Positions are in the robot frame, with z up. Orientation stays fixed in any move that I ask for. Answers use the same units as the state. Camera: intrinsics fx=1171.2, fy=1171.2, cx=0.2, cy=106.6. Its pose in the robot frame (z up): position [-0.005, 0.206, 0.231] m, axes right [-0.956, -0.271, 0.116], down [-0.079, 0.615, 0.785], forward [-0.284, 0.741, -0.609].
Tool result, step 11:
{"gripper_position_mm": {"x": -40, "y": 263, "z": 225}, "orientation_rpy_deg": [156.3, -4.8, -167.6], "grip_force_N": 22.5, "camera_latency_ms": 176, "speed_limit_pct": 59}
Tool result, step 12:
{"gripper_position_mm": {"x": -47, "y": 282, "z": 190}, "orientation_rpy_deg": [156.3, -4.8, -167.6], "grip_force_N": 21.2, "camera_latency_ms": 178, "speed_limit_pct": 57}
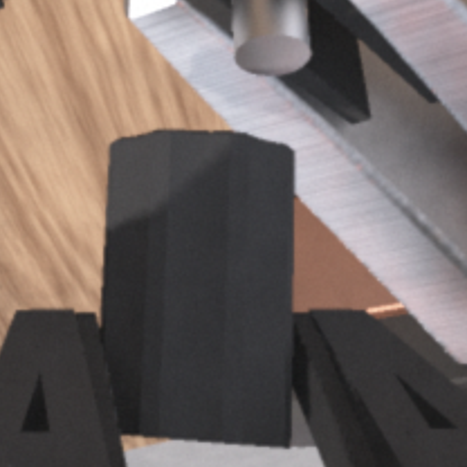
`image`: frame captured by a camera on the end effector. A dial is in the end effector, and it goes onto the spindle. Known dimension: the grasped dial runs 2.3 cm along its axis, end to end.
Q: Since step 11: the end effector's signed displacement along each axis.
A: {"x": -7, "y": 19, "z": -35}
